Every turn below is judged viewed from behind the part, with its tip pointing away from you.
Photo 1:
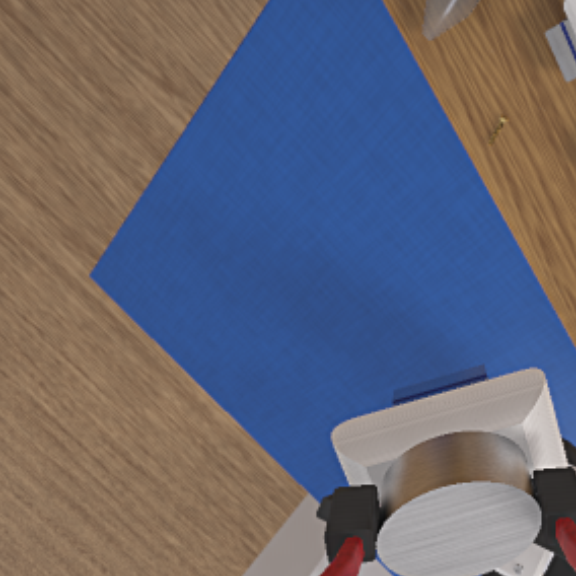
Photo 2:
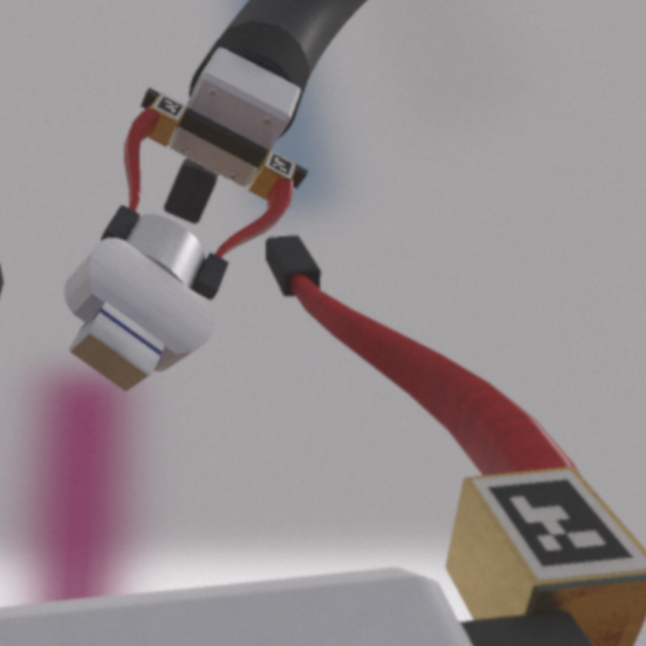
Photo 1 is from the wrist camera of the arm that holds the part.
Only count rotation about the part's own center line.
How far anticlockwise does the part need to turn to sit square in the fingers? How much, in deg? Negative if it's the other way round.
-11.9
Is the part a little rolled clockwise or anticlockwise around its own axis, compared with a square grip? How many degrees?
11.9 deg anticlockwise
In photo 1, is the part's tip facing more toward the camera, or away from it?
Away
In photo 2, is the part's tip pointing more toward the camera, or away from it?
Toward
